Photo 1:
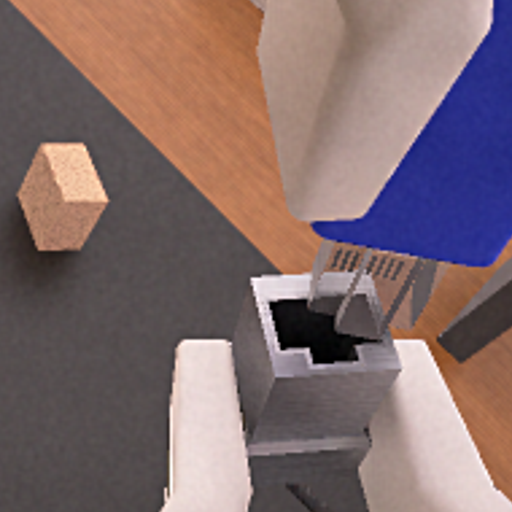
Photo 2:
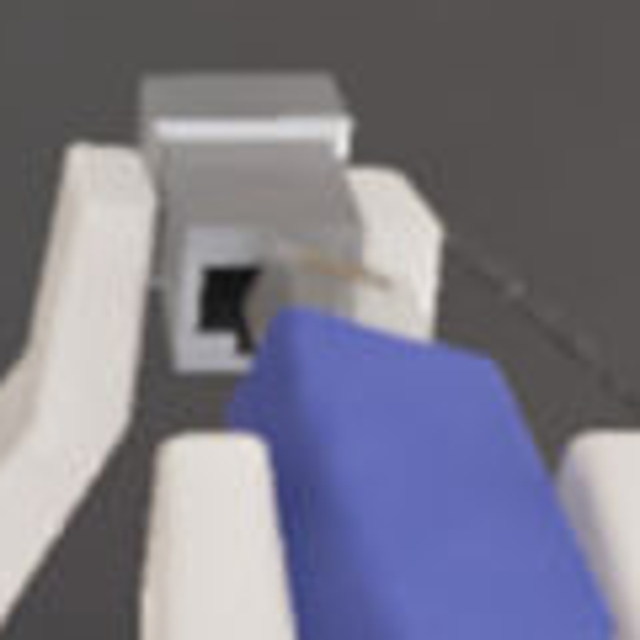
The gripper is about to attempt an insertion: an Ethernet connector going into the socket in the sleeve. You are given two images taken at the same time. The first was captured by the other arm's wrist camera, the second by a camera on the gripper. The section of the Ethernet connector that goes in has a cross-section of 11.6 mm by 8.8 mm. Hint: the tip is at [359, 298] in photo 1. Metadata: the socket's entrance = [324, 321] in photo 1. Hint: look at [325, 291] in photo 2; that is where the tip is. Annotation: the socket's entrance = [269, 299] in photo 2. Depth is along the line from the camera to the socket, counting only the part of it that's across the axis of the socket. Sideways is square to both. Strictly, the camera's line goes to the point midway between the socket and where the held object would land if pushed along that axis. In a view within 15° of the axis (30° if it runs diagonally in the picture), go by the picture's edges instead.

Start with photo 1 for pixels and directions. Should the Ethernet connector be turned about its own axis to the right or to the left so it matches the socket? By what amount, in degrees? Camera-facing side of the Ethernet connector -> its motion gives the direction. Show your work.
Across its tip, its midline runs from [309, 288] to [410, 308]
Matched to the socket, that would run from [310, 302] to [408, 295]
So it's rolled about 19° to the left
=> 19° right
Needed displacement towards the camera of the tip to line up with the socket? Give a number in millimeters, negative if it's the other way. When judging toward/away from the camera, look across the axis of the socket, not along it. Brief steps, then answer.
Photo 1: tip at [359, 298], socket at [324, 321]
Photo 2: tip at [325, 291], socket at [269, 299]
Let g be the gap along the axis, d the offset away from photo 1's camera, and s the offset to the right in photo 1
s ≈ 2.5 mm
In photo 1 it looks 4.0 mm out along the axis: 0.61 g + 0.79 d - 0.02 s = 4.0
In photo 2 it looks 0.6 mm out along the axis: 0.53 g - 0.52 d + 0.67 s = 0.6
Solving: g = 1.7 mm, d = 3.8 mm
=> 3.8
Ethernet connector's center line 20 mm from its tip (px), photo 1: [418, 177]
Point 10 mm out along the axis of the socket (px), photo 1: [347, 268]
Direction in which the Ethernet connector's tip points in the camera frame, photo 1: [-0.02, 0.54, 0.84]
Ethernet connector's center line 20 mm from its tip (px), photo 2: [372, 430]
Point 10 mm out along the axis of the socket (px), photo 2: [287, 364]
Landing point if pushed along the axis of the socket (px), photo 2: [322, 281]
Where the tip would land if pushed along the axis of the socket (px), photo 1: [355, 306]
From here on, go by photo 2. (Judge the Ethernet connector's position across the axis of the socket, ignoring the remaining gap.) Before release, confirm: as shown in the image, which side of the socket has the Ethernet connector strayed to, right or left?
Right
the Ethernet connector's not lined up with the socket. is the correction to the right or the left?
to the left
